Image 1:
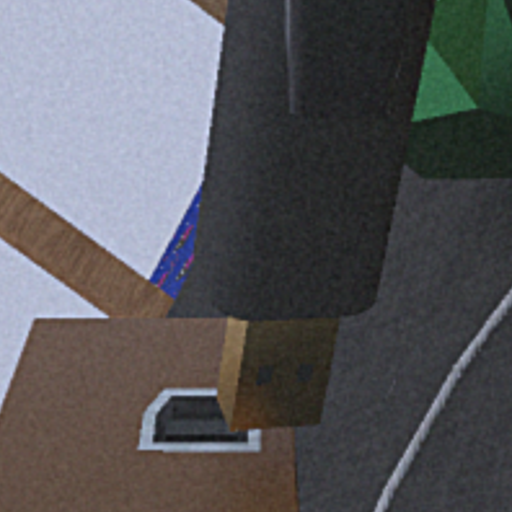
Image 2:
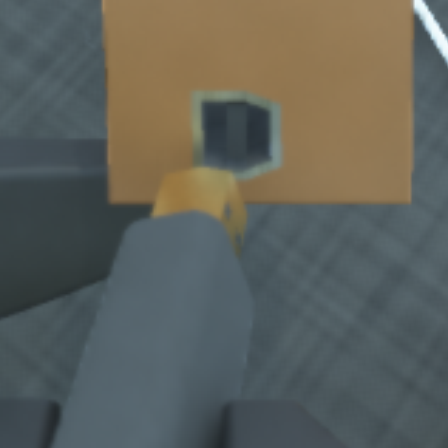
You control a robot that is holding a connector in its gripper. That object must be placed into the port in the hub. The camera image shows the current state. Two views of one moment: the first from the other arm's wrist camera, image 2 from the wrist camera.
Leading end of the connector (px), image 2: (208, 197)
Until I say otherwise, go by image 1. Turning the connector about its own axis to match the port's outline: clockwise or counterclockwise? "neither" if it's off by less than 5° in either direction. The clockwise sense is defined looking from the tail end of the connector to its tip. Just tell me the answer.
Clockwise
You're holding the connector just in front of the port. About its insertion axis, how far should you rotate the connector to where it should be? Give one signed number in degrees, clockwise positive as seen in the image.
+16.7°
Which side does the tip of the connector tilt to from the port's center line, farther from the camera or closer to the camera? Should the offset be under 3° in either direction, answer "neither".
Farther
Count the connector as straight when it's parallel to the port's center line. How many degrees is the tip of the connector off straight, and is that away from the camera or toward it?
7.6°, away from the camera
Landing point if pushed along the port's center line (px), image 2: (209, 181)
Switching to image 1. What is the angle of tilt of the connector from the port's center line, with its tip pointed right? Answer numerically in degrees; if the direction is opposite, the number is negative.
-8.1
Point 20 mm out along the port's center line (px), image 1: (197, 209)
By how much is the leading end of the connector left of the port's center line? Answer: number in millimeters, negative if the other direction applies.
-5.4
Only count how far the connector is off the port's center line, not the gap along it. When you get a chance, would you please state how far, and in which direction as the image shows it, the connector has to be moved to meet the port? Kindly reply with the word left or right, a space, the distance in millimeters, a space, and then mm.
left 5.4 mm
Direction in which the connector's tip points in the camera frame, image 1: [-0.12, 0.94, 0.33]
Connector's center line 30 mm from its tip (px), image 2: (155, 409)
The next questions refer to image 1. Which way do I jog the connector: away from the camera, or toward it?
away
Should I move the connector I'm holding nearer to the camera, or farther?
I should move it farther.
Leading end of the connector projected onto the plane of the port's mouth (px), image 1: (262, 439)
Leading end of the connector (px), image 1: (262, 401)
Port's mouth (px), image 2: (236, 135)
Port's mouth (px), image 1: (201, 419)
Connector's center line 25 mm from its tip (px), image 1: (305, 142)
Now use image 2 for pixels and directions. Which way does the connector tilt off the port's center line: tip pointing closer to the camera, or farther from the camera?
Closer
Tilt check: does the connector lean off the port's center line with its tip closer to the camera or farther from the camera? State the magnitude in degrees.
Closer, 8.6°
